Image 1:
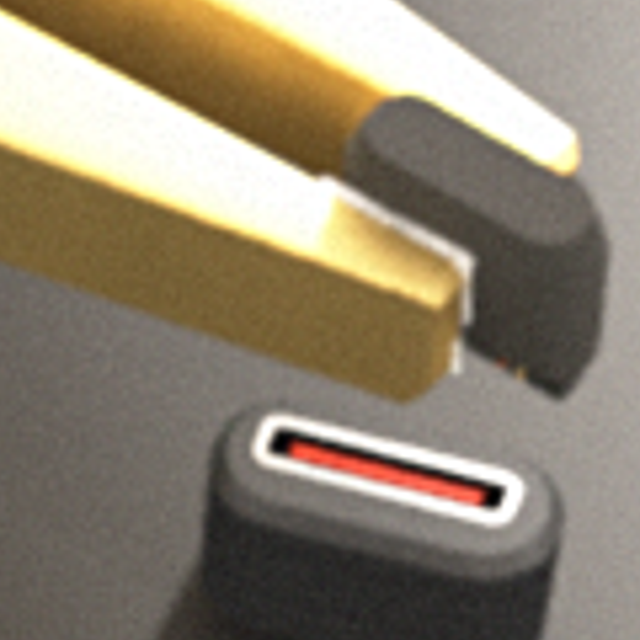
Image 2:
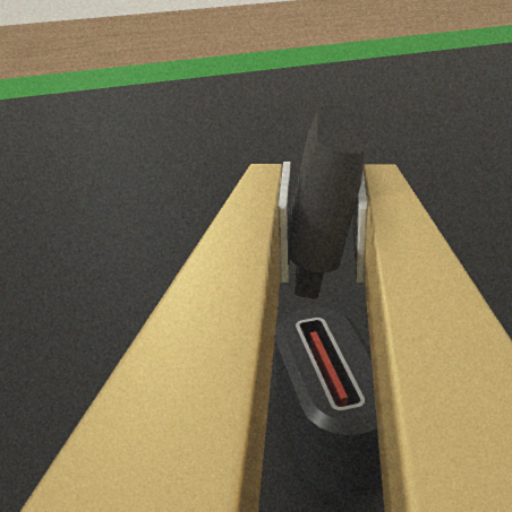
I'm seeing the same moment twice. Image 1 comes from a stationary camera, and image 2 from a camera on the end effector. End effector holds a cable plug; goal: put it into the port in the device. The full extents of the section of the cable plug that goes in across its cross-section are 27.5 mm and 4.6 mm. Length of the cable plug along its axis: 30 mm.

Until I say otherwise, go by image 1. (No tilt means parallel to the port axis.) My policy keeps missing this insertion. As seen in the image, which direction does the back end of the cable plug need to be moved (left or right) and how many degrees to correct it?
Right, 3 degrees
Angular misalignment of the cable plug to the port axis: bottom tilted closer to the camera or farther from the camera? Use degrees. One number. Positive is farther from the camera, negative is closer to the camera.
12
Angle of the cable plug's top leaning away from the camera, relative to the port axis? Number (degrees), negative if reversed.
-12
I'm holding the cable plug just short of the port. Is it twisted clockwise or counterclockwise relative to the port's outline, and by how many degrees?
Clockwise, 18 degrees.
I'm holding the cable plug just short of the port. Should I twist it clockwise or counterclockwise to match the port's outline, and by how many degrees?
Counterclockwise, 18 degrees.
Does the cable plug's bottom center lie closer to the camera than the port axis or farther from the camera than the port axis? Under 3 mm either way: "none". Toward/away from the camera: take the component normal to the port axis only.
none
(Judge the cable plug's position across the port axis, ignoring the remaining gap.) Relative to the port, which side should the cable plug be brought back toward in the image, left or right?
Left
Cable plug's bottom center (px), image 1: (468, 329)
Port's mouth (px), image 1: (386, 469)
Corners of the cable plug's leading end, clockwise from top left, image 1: (376, 254), (586, 374), (562, 405), (352, 284)
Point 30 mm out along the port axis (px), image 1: (413, 275)
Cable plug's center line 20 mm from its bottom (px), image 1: (475, 224)
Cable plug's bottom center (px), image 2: (307, 262)
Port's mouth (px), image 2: (327, 360)
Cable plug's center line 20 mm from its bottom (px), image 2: (328, 176)
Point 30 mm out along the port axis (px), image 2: (329, 241)
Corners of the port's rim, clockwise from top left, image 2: (298, 323), (320, 319), (362, 402), (336, 408)
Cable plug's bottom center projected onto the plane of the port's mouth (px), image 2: (307, 344)
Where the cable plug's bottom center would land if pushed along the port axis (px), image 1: (447, 466)
